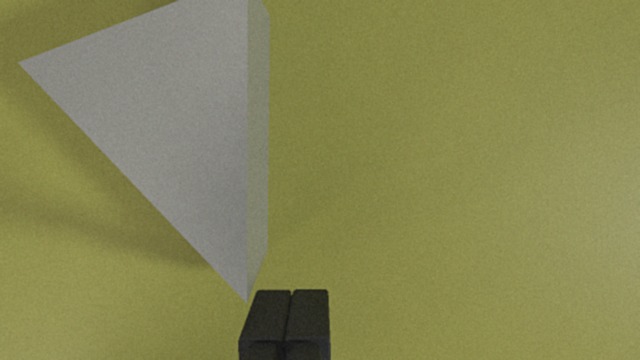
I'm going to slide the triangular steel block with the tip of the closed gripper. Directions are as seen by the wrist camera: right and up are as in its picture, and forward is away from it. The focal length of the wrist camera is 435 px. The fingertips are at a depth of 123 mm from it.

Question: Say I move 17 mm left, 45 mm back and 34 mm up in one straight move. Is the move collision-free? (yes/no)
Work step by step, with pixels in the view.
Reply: Path of the gripper's tip: (292, 301) to (180, 184)
Height above the table: 21 mm to 61 mm
After 7 mm, a finger hits the triangular steel block at (255, 280).
Answer: no
